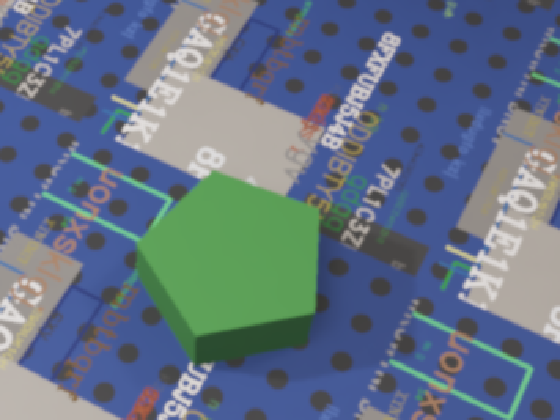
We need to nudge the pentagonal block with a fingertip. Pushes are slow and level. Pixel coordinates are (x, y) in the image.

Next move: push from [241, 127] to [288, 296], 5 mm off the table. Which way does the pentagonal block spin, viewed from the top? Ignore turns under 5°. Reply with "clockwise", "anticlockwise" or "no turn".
clockwise
